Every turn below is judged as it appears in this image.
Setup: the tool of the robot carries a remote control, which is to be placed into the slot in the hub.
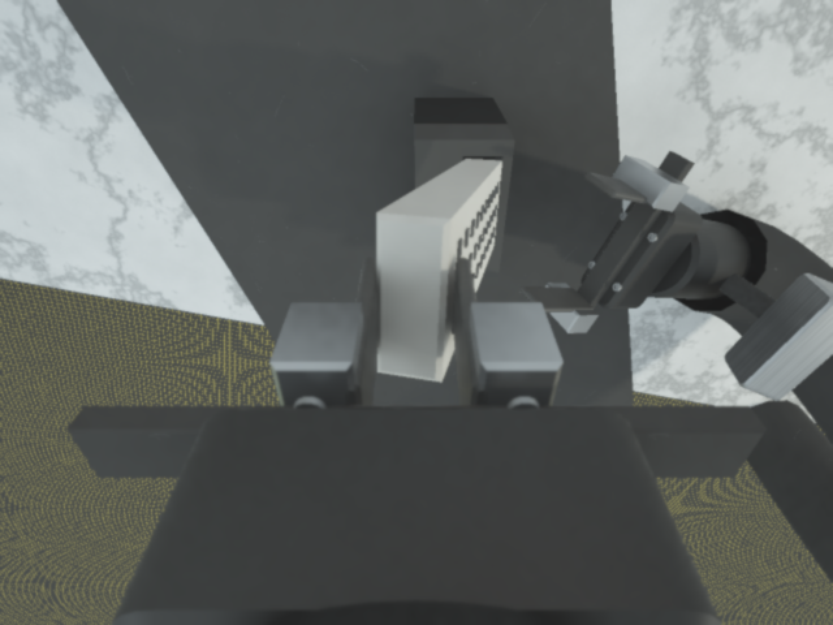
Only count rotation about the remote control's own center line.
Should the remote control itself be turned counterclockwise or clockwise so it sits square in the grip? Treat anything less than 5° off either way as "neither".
neither

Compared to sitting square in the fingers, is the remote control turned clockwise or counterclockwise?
Clockwise
